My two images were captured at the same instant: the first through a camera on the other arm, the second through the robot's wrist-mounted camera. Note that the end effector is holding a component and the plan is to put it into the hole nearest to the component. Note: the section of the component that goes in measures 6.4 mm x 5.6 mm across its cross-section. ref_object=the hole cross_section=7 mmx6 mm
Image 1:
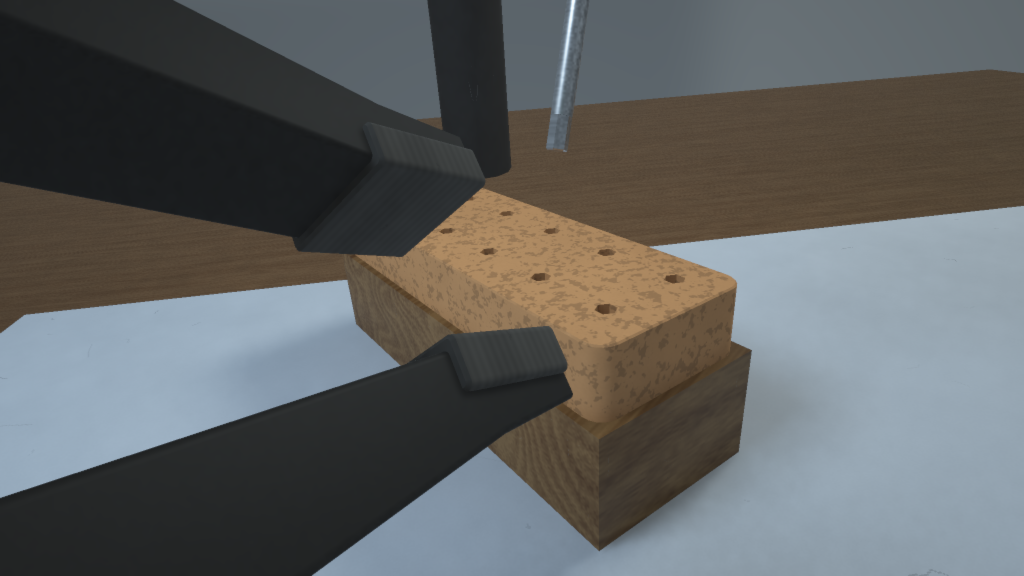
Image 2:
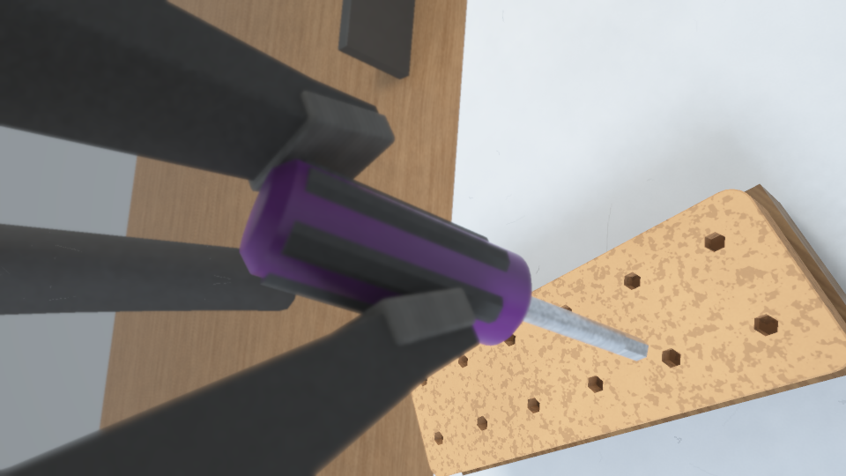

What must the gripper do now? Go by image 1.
Tilt the component's back end 11 degrees to the left and 18 degrees toward the viewer, pivoting on its leading end. Move the component 6.4 mm to the left and 4.2 mm away from the viewer. Then guide it straight in.
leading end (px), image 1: (556, 150)
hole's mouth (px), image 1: (540, 276)
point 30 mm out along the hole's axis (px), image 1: (536, 188)
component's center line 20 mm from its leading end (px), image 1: (566, 80)
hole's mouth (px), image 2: (671, 357)
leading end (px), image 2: (639, 350)
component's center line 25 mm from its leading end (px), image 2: (578, 327)
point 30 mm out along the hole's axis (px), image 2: (637, 363)
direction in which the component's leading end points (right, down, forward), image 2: [0.84, 0.34, 0.43]
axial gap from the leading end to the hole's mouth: 42.4 mm
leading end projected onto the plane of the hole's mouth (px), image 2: (687, 344)
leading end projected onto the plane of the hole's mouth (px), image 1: (560, 281)
